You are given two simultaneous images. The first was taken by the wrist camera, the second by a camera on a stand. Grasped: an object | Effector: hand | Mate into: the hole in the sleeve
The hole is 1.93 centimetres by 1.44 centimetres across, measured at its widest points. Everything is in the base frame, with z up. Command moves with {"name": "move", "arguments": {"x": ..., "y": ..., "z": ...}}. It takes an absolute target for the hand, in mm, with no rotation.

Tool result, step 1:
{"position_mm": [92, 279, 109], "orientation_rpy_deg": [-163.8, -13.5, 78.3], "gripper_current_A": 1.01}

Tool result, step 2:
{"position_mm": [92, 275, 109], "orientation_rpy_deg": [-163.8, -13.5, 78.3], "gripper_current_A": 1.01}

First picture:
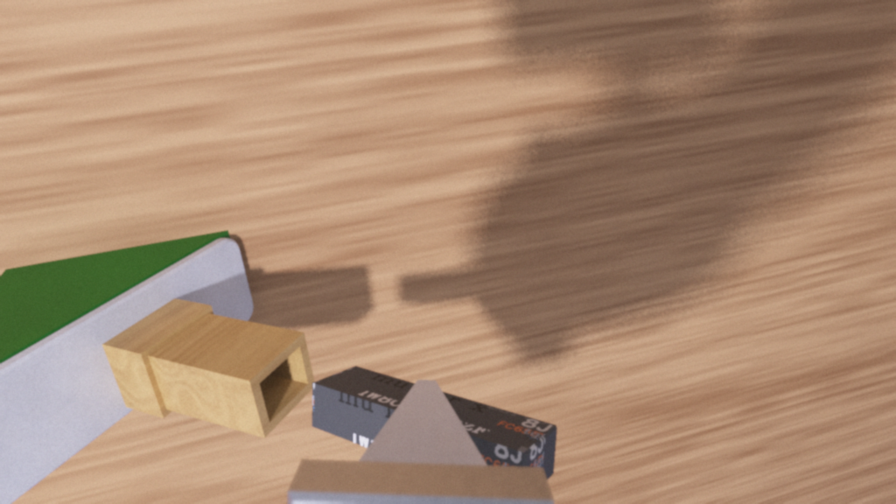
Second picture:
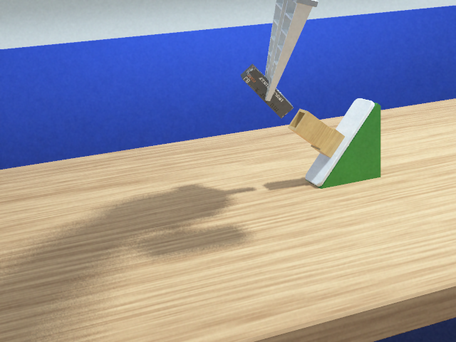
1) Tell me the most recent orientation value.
[-163.8, -13.5, 78.3]

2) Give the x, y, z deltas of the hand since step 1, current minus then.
[0, -4, 0]
